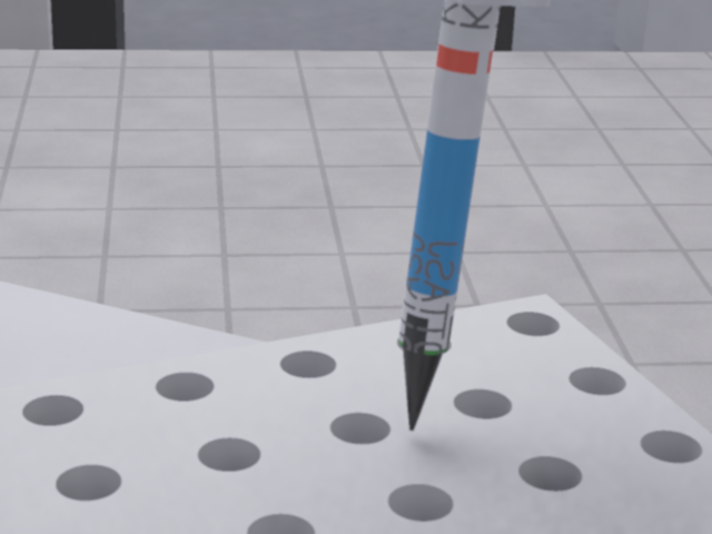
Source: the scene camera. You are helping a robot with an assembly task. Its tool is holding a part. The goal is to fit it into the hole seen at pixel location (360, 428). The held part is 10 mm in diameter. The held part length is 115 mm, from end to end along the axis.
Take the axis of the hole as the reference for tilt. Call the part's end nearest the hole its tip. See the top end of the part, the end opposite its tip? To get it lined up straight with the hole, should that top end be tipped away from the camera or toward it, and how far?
Toward the camera, 6 degrees.

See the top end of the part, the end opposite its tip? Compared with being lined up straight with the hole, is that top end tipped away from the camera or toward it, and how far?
Away from the camera, 6 degrees.

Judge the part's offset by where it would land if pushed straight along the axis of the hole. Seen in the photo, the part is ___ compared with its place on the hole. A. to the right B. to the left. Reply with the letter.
A

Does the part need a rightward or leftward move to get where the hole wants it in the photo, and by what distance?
Leftward, 10.2 mm

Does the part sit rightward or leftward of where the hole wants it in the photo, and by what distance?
Rightward, 10.2 mm

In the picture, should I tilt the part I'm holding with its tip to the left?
No

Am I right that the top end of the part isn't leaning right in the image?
No

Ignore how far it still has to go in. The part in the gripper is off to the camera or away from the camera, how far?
To the camera, 2.8 mm.
